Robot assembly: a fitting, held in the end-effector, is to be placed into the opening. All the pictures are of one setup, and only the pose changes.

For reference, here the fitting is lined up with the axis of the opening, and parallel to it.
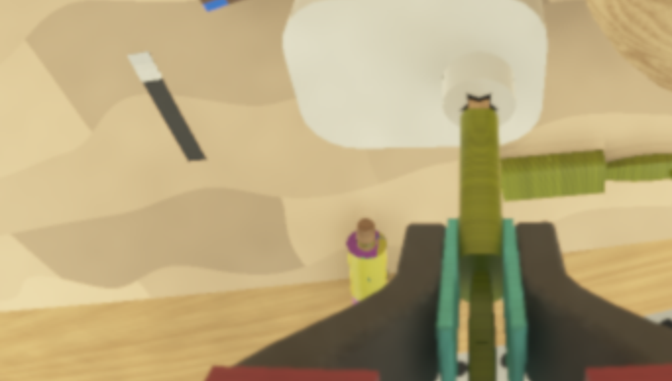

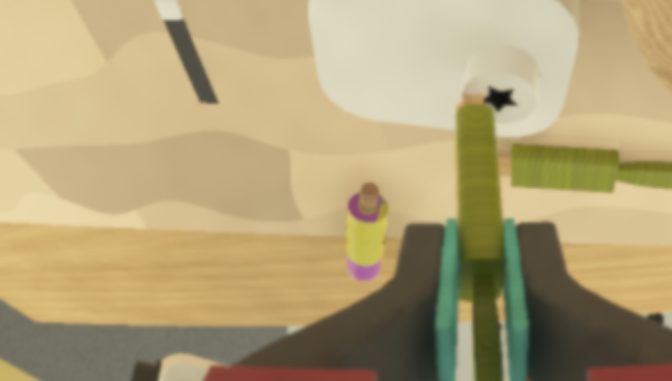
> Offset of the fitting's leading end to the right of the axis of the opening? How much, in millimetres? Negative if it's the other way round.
-5.2
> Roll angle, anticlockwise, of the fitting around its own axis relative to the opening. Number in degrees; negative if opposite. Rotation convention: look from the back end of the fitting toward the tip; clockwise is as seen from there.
0.6
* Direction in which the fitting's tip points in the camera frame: [-0.05, -0.84, 0.54]
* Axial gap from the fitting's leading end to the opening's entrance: 0.6 mm

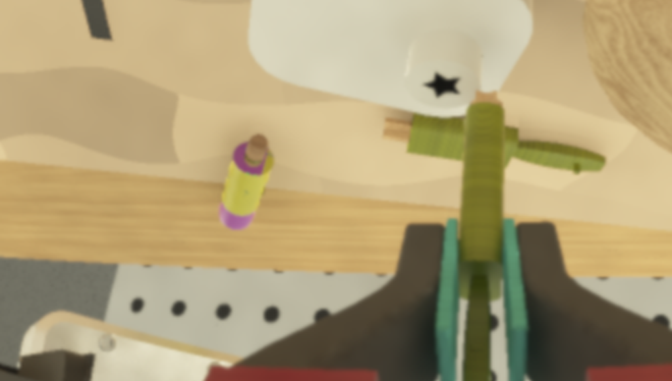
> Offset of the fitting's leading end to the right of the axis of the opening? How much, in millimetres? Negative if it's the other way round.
8.6
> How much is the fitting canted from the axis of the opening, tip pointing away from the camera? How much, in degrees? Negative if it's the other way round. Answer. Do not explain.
2.9
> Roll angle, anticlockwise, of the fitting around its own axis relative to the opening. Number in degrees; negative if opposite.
20.3
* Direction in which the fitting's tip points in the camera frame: [0.03, -0.85, 0.52]
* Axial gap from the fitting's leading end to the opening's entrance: 0.6 mm

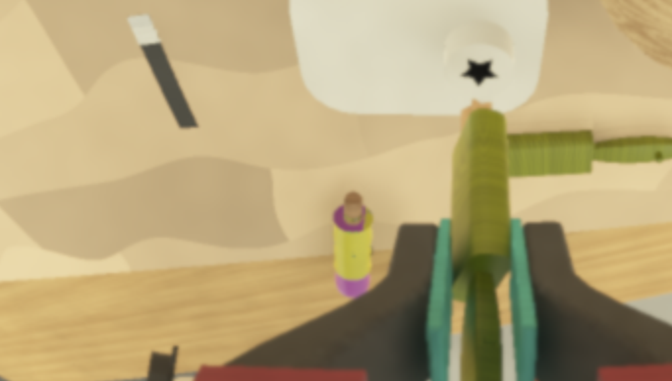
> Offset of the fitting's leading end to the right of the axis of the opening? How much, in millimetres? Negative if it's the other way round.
-0.3
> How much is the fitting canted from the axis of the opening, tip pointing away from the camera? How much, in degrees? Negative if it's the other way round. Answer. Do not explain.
0.0
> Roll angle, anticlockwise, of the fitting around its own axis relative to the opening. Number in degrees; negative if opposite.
-15.4
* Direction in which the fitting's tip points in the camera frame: [-0.01, -0.80, 0.60]
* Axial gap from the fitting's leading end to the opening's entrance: 8.5 mm

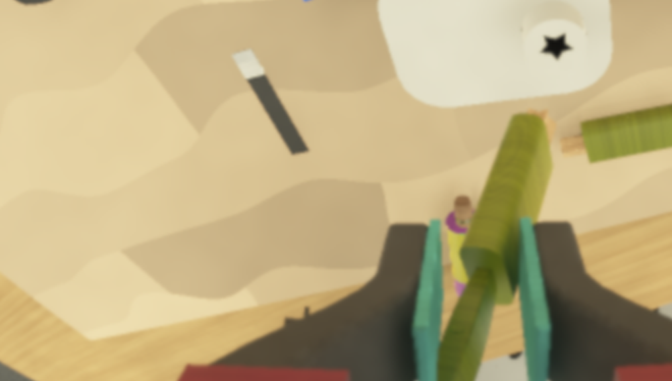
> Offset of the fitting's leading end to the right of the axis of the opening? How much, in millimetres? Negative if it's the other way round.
-5.2
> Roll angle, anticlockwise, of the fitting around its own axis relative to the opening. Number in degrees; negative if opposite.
2.2
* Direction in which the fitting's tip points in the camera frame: [0.28, -0.75, 0.61]
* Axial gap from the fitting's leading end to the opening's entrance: 24.2 mm

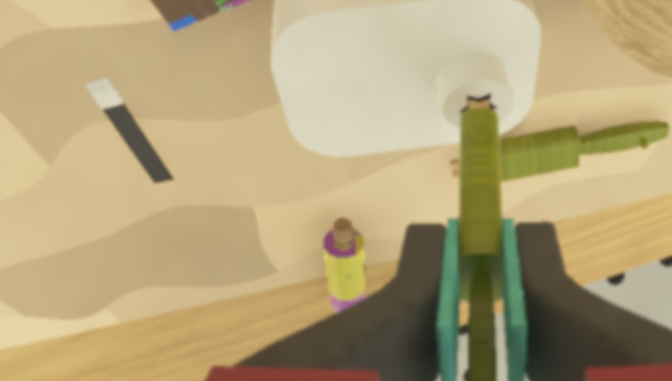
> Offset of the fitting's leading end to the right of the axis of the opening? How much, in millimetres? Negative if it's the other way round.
0.0
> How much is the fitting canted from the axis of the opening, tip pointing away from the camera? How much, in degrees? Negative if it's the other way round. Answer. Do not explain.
5.1
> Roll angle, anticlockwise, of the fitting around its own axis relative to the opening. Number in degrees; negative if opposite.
1.6
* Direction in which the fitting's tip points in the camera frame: [-0.01, -0.80, 0.60]
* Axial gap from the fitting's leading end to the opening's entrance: 0.6 mm

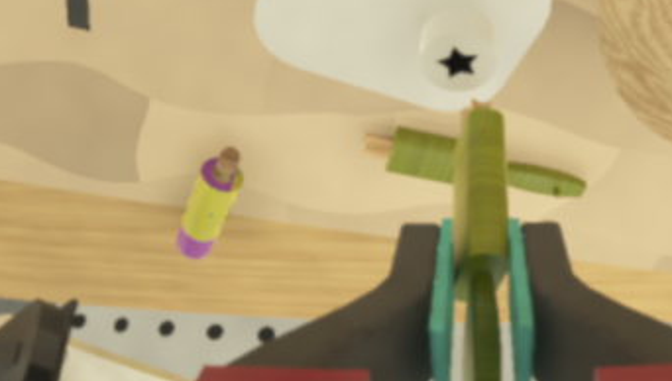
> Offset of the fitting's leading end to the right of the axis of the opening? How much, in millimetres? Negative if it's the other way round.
3.8
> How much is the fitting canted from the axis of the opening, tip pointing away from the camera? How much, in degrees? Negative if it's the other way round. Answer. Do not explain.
-0.1
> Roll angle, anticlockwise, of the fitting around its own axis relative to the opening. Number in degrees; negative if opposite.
11.7
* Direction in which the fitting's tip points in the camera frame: [-0.01, -0.80, 0.59]
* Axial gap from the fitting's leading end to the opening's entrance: 1.3 mm

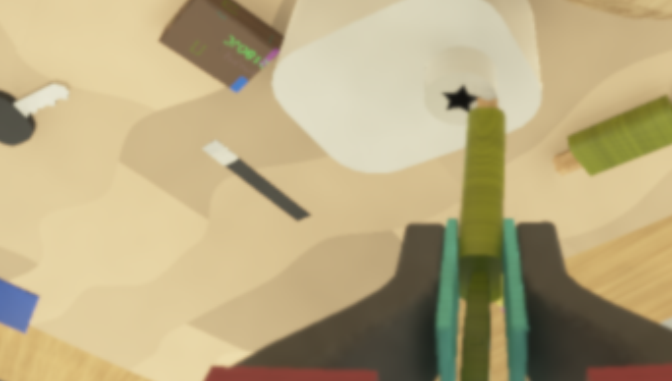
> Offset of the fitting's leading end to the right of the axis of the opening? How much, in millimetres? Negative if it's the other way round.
5.4
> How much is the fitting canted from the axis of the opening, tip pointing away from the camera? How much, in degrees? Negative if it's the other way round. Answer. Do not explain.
-1.1
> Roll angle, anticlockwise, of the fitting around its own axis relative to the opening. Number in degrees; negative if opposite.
-25.7
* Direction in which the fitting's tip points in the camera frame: [0.04, -0.81, 0.58]
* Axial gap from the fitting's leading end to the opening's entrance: 1.6 mm
